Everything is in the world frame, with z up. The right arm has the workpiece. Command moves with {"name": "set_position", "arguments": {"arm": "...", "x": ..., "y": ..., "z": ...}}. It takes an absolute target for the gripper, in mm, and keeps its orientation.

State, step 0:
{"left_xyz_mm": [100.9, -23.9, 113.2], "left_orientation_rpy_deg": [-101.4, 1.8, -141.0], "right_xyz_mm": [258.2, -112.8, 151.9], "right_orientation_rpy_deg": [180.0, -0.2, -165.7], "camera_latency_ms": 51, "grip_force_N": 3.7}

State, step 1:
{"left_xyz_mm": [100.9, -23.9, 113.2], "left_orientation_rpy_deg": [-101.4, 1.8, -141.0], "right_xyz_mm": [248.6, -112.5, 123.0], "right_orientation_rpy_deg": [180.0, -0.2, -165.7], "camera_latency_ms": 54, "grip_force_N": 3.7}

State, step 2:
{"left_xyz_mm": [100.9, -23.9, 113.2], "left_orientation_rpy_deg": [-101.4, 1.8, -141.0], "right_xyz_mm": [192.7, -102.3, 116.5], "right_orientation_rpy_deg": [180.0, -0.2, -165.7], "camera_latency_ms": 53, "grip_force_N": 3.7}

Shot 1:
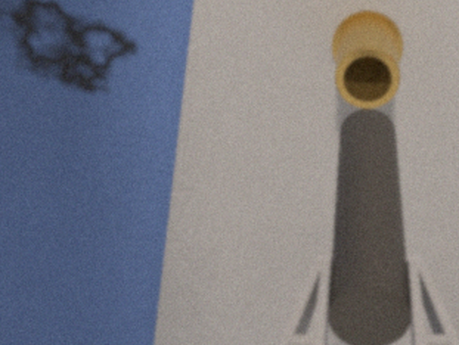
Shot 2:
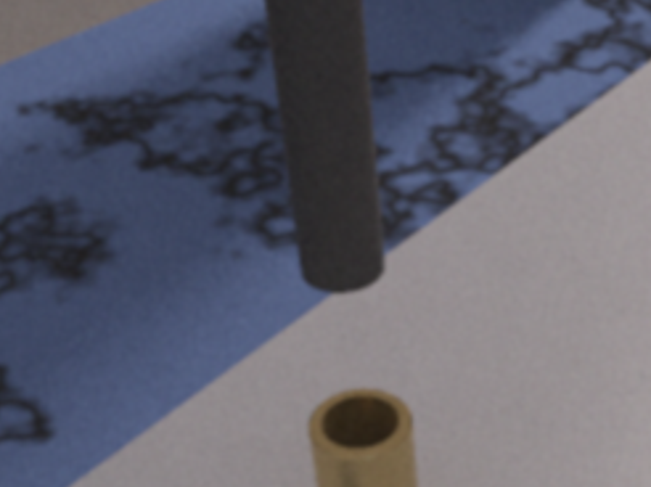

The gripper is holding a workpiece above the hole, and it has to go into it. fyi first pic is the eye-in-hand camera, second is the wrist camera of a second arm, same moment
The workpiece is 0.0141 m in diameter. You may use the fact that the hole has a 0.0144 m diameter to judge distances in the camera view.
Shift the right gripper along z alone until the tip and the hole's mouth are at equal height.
{"name": "set_position", "arguments": {"arm": "right", "x": 192.7, "y": -102.3, "z": 81.8}}

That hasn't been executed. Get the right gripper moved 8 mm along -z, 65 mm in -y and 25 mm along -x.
{"name": "set_position", "arguments": {"arm": "right", "x": 167.7, "y": -167.3, "z": 108.5}}
